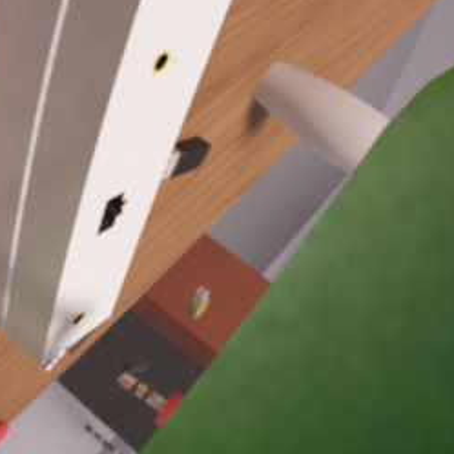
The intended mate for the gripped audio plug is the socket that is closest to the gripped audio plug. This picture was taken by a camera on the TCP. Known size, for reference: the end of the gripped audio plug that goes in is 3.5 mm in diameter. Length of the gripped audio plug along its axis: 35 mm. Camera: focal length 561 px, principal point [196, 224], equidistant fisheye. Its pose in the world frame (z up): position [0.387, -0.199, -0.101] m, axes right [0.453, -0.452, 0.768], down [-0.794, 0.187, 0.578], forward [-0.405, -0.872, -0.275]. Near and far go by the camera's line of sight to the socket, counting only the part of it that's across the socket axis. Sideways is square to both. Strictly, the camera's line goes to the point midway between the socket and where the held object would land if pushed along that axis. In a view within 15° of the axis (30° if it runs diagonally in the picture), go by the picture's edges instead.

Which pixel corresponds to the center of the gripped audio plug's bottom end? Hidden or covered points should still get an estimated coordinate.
[121, 377]
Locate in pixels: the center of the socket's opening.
[78, 319]
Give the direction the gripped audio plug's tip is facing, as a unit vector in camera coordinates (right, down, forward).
[-0.82, -0.49, 0.29]
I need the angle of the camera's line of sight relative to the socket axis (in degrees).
71°
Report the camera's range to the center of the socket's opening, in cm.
16.3 cm
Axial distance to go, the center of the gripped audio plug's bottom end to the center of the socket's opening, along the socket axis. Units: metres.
0.0236 m
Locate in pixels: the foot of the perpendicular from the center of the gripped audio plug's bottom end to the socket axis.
[139, 372]
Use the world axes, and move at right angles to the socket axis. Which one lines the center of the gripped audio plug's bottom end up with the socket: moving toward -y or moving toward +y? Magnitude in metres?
-y, 0.0125 m
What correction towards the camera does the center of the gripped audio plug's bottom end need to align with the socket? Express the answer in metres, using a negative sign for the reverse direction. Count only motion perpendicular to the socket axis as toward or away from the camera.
-0.0131
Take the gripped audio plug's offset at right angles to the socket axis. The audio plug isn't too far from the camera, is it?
No, it isn't.
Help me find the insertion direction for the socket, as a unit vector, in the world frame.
[0.00, 0.00, -1.00]
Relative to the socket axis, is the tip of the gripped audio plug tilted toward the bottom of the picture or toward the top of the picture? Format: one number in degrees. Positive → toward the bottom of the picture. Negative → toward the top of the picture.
5
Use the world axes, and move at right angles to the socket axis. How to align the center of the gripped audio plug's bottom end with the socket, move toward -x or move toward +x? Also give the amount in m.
-x, 0.0057 m
